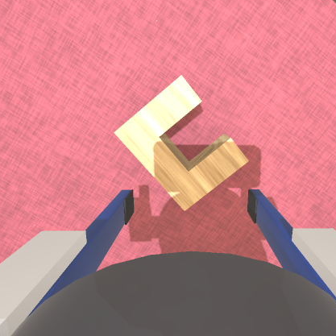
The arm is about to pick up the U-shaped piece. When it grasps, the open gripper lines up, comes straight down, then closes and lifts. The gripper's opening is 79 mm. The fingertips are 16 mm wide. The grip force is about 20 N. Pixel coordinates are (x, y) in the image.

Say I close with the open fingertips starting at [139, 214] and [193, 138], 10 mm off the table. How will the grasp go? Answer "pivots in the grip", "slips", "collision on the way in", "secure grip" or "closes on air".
secure grip
